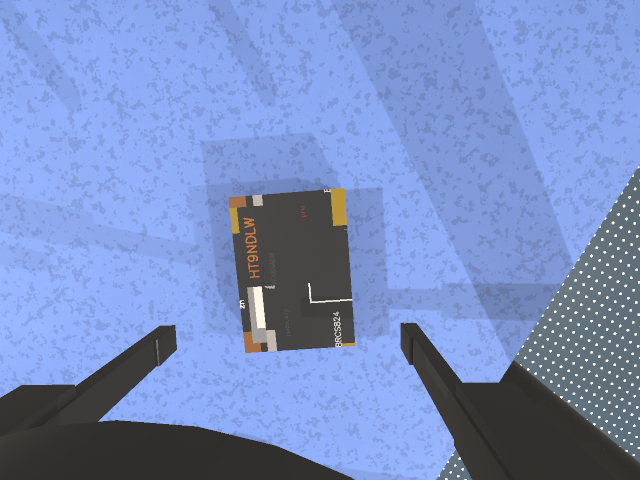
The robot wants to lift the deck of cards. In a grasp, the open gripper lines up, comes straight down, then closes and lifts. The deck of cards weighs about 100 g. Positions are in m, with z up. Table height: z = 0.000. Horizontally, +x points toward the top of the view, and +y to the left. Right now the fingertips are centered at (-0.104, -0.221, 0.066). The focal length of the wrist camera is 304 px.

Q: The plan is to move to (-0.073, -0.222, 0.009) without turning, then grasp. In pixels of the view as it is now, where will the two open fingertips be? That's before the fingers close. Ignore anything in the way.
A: (219, 252) and (381, 250)

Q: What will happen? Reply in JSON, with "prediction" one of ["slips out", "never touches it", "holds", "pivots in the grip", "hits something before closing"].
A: {"prediction": "holds"}

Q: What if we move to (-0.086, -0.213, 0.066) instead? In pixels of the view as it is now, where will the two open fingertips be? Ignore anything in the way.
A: (158, 300) and (385, 298)

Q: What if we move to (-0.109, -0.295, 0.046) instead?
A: (336, 332) and (536, 330)
